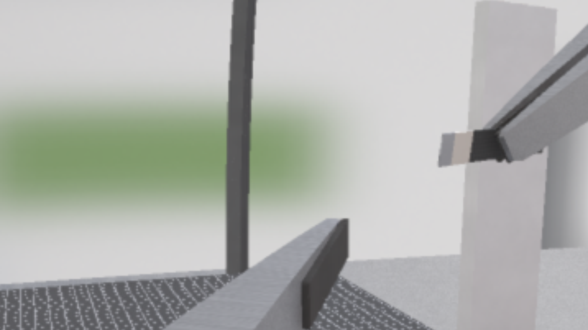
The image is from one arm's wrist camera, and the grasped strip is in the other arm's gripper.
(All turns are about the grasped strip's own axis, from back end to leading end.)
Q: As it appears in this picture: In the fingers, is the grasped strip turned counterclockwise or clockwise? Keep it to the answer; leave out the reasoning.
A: clockwise
